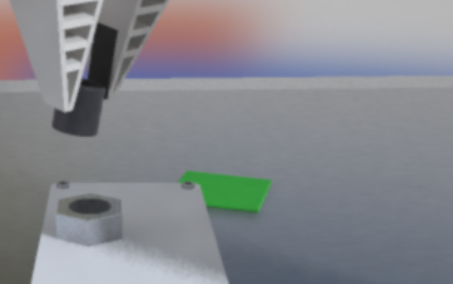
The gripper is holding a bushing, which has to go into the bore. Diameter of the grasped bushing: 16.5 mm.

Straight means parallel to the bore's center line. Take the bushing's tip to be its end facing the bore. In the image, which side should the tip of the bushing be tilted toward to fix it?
Right

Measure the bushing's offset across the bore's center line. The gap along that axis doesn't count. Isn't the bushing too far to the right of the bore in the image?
No

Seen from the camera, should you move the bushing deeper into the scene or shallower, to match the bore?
Deeper

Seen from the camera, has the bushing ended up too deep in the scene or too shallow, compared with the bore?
Too shallow

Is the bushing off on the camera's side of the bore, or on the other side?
the camera's side
